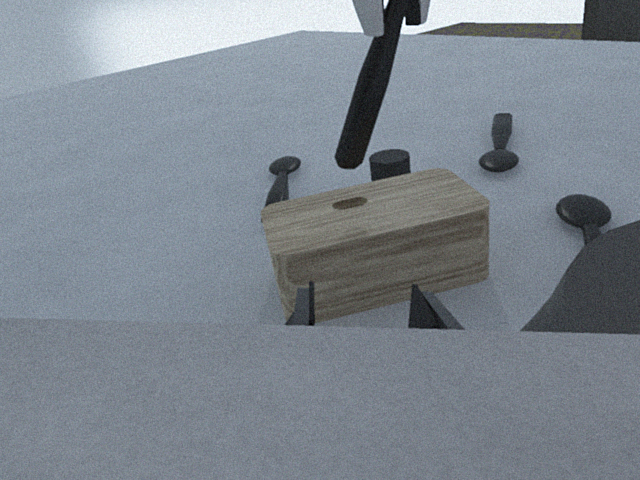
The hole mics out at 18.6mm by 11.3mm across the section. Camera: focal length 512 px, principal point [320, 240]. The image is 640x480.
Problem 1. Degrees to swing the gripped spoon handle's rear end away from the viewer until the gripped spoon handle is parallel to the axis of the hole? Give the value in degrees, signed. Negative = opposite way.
-2
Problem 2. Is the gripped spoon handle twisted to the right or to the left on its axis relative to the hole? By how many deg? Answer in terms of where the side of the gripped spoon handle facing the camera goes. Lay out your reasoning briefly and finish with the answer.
Across its leading end, its midline runs from [338, 167] to [353, 167]
Matched to the hole, that would run from [337, 165] to [355, 169]
So it's rolled about 25° to the right
Final answer: right, 25°
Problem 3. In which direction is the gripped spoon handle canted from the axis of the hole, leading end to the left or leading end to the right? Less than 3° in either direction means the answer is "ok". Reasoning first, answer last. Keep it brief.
Leading end at [346, 167]
50 mm back along its center line: [378, 63]
If it were straight, that would be at [332, 60]
The difference has a component of 46.2 px to the right
At about 2.28 px/mm, that's 46.2 / 2.28 = 20.3 mm
Its rear end leans asin(20.3 / 50) = 24° that way, so its leading end points to the left
Final answer: left
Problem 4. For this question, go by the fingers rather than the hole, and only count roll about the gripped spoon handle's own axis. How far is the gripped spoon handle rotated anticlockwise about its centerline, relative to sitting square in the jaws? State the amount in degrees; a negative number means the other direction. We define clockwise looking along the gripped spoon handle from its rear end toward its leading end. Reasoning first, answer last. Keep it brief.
Across its leading end, its midline runs from [338, 167] to [353, 167]
Square in the fingers, that would run from [339, 167] to [353, 167]
So it's rolled about 2° clockwise
Final answer: -2
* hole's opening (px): [350, 203]
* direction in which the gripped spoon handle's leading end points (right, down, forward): [-0.27, 0.86, 0.43]
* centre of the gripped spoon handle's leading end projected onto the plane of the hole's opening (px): [351, 205]
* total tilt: 24°
